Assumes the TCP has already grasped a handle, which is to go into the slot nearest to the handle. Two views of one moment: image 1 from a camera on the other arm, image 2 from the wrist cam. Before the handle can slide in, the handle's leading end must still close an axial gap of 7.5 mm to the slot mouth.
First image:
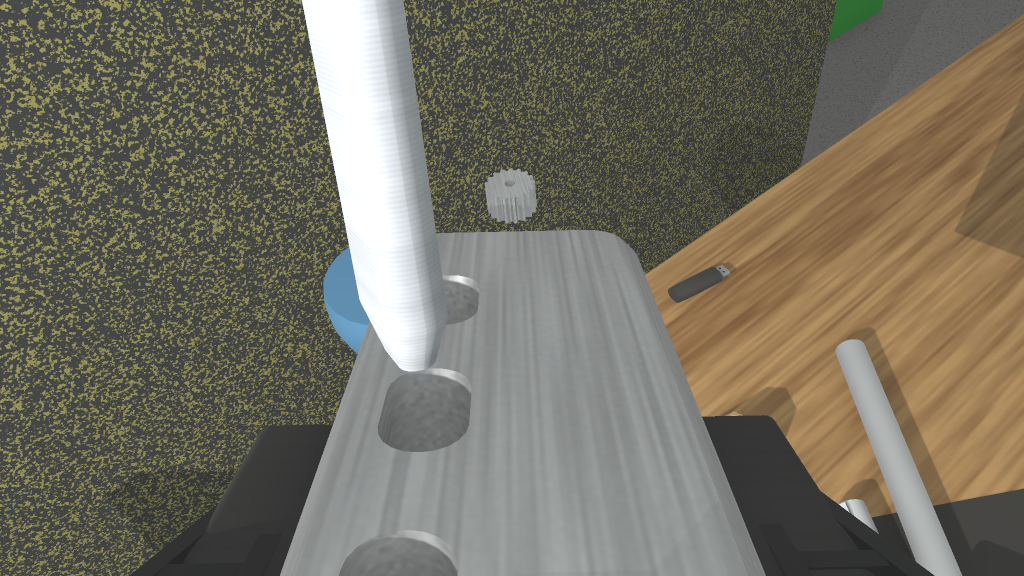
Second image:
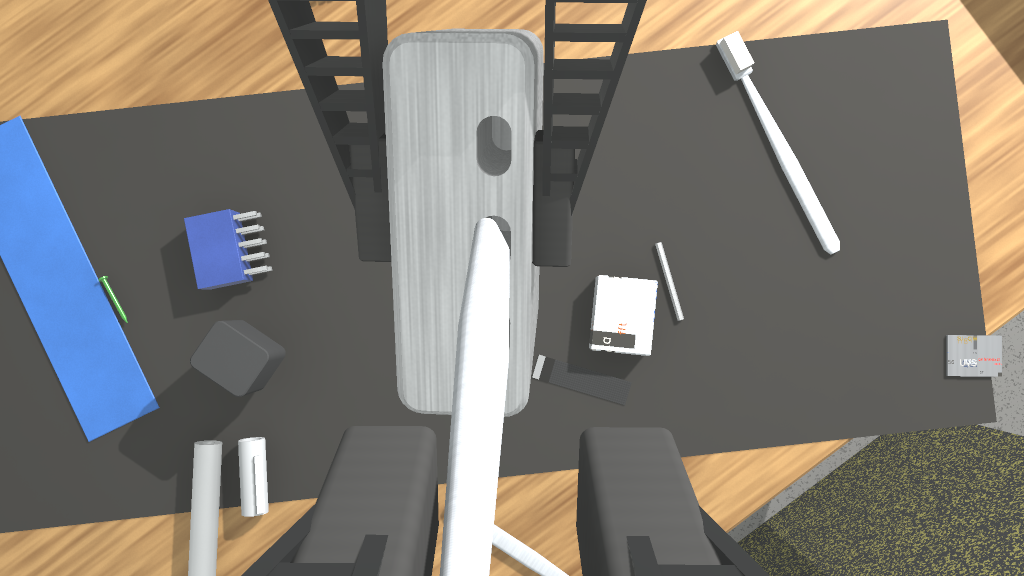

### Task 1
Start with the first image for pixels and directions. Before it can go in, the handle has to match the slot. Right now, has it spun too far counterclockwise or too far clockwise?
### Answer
counterclockwise

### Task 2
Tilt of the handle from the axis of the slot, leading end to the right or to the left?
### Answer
Right

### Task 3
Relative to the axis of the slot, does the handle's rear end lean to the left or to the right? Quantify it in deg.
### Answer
Left, 4°

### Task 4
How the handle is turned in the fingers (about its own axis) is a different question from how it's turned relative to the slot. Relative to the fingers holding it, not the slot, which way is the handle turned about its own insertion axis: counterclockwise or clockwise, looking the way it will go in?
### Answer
Counterclockwise

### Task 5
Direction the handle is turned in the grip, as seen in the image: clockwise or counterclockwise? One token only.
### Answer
counterclockwise

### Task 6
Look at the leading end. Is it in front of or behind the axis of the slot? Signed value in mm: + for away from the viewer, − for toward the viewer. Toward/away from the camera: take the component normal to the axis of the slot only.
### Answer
-3.9
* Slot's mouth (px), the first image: [426, 406]
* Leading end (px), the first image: [409, 353]
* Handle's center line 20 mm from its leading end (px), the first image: [365, 89]
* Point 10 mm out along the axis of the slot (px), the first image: [418, 300]
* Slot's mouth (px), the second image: [494, 243]
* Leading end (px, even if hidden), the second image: [492, 235]
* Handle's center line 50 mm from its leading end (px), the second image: [485, 322]
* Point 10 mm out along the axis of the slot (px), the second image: [489, 256]
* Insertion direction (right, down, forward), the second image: [0.07, -0.33, 0.94]
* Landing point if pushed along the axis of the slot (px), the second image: [495, 226]
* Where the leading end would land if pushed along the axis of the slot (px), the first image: [416, 434]

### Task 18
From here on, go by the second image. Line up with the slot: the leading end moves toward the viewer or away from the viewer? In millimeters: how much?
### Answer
Away, 3.9 mm
